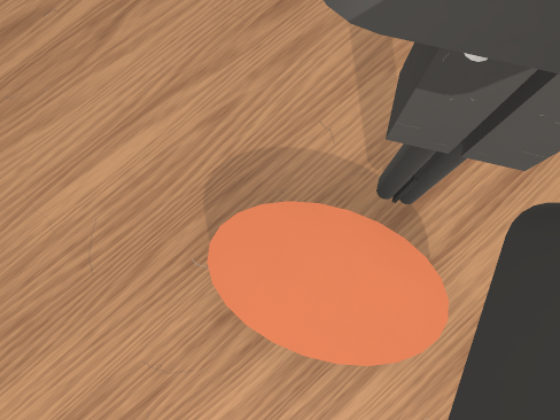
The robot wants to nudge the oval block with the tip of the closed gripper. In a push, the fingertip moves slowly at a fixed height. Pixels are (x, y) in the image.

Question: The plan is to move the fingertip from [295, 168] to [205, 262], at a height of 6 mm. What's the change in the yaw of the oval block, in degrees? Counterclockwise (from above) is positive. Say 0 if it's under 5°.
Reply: 23
